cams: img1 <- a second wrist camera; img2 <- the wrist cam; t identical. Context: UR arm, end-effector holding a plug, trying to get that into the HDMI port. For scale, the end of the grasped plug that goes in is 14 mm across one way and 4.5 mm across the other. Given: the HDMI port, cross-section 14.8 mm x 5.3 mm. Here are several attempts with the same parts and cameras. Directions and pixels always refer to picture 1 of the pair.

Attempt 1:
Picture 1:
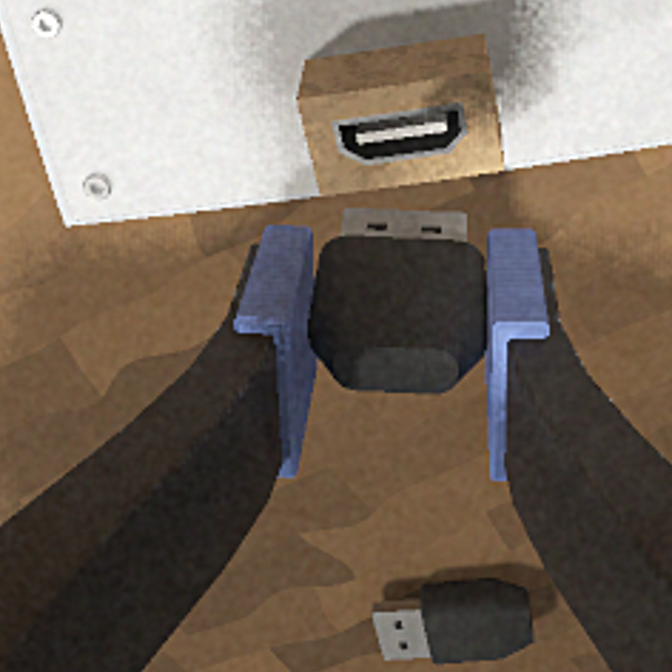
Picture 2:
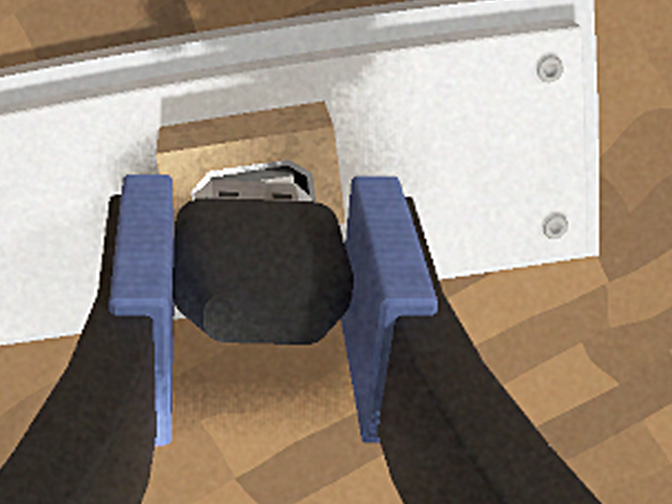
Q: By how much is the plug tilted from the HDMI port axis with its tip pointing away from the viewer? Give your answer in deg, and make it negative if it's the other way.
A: 2

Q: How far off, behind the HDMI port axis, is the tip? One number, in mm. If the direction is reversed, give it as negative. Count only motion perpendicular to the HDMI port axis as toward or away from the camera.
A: 4.4

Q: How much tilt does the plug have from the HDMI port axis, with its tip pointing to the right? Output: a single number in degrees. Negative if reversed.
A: 1
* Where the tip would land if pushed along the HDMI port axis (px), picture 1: (408,167)

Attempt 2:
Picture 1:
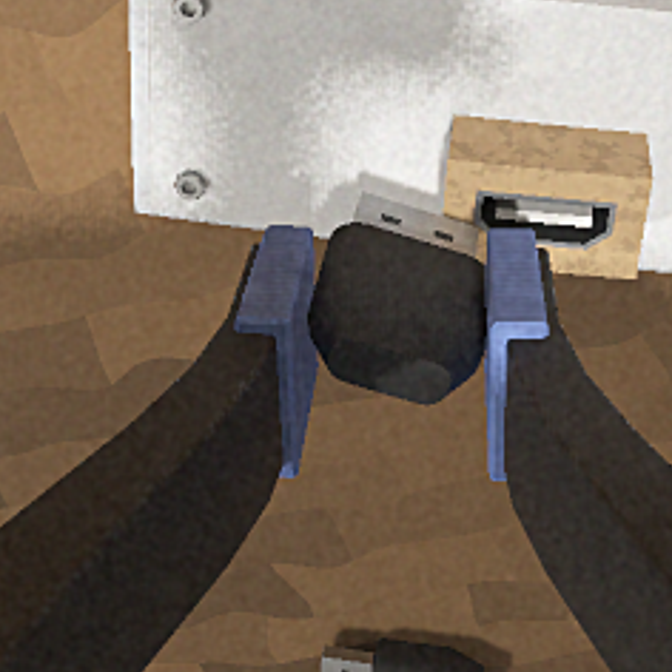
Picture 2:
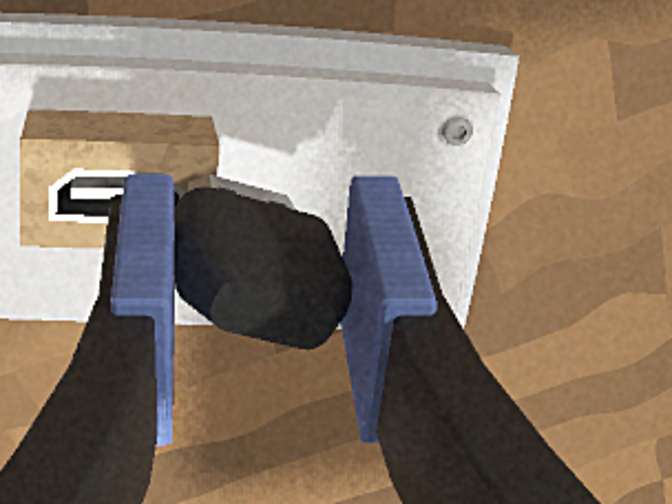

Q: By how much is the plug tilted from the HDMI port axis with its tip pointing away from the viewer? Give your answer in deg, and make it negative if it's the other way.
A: 0

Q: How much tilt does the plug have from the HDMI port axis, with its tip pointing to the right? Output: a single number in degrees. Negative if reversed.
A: 0
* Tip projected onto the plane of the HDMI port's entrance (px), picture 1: (416,215)
